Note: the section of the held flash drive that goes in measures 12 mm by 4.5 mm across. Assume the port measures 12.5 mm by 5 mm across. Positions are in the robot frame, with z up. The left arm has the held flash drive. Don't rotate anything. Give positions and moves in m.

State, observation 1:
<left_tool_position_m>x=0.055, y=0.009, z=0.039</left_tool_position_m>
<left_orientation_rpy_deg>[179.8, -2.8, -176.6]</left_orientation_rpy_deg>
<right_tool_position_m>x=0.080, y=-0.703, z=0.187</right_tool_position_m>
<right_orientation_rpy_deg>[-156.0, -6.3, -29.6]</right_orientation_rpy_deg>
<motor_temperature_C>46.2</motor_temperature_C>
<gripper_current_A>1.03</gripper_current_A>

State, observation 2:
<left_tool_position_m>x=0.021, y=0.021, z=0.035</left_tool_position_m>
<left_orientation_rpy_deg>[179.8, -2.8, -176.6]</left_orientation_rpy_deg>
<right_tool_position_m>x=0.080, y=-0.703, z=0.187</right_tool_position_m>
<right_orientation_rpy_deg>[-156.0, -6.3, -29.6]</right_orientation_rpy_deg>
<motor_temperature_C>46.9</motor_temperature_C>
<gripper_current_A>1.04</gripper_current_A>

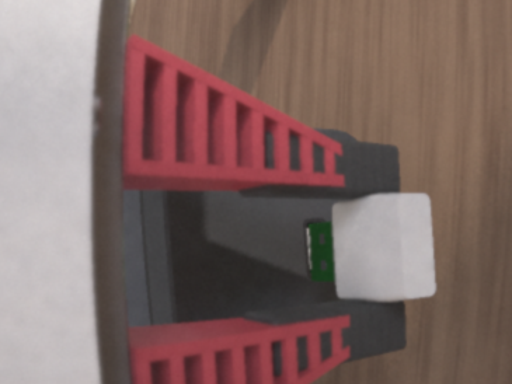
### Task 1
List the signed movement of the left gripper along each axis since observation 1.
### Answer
x=-0.034, y=0.012, z=-0.004
